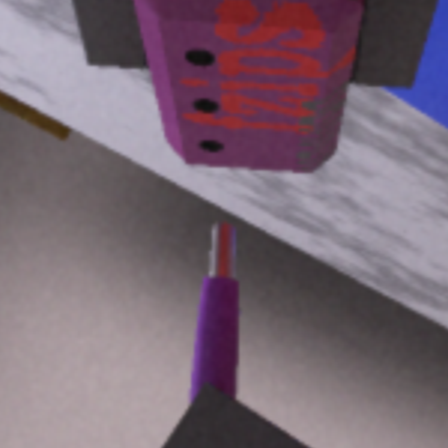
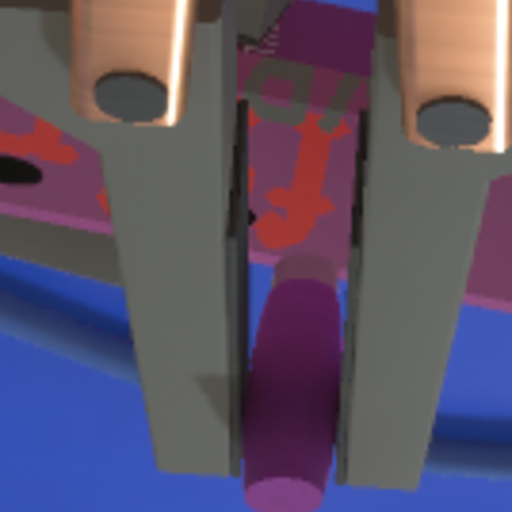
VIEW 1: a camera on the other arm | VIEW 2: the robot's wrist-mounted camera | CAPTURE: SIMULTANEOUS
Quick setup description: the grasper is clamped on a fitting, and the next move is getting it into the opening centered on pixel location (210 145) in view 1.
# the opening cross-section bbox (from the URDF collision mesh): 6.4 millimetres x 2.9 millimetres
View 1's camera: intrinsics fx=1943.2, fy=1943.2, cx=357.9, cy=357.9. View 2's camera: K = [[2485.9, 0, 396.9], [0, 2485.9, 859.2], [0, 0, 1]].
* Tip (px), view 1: x=225, y=226
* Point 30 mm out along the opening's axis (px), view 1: x=192, y=412
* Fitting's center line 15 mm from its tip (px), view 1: x=215, y=367
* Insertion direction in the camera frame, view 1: [0.06, -0.99, 0.10]
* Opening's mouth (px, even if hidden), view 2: x=429, y=253
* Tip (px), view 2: x=306, y=264
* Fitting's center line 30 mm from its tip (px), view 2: x=287, y=454
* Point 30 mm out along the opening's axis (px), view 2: x=425, y=432
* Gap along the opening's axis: 11 mm
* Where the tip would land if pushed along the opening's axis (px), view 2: x=312, y=204
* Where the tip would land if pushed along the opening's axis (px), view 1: x=232, y=125
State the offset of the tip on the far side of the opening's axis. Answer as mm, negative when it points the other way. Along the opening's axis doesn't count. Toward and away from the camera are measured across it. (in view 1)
-11
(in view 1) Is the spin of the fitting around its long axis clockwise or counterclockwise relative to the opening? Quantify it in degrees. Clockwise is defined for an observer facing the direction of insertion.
Counterclockwise, 12°
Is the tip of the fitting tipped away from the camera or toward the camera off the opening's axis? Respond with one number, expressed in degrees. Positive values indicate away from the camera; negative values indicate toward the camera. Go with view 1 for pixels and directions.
0
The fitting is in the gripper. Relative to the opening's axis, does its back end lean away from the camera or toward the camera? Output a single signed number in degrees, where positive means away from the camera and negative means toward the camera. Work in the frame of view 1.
0
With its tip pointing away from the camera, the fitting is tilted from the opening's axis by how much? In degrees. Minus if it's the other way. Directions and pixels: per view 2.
0
